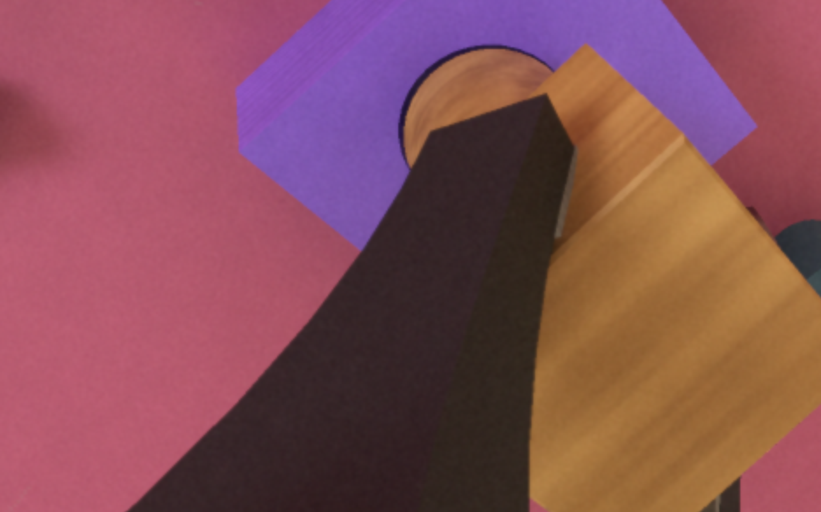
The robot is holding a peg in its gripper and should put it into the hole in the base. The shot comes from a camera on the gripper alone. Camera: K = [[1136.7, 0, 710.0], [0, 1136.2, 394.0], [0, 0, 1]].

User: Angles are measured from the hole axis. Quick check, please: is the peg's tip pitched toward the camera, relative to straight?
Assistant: No

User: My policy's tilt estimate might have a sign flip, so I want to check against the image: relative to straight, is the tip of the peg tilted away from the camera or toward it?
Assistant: The tip is tilted away from the camera.

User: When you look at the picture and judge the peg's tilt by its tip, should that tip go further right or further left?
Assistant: The tip should go further right.

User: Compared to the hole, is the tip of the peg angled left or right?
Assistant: Left.
